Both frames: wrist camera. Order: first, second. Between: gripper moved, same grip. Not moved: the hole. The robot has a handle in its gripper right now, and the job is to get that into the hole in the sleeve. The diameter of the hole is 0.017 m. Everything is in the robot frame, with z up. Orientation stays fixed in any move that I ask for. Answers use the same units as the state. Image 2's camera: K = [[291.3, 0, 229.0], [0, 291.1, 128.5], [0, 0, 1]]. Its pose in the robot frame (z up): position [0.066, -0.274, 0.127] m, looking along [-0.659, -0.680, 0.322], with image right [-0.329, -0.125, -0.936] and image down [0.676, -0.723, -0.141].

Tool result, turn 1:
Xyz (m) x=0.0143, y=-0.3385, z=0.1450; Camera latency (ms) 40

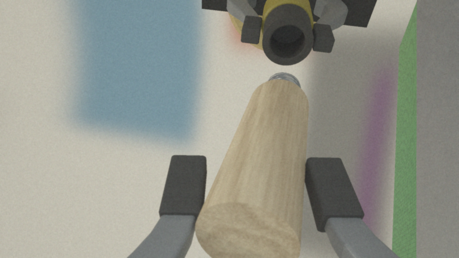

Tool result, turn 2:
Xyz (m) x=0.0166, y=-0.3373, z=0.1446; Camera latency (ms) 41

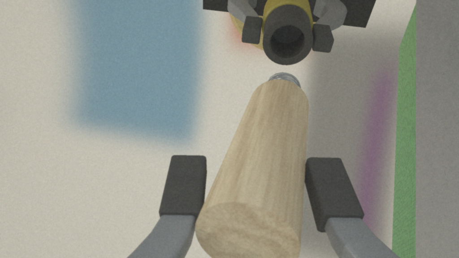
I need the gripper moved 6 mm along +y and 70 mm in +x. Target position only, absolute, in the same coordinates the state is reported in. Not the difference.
x=0.0866, y=-0.3313, z=0.1446
